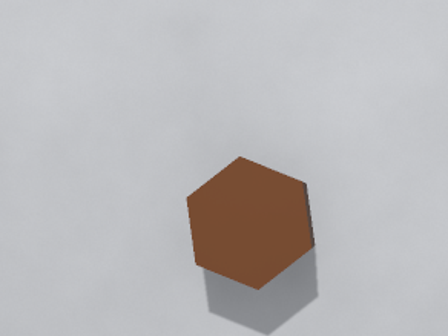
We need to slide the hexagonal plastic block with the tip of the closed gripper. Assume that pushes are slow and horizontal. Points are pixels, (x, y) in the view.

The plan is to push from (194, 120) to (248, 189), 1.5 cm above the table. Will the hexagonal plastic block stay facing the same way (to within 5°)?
No
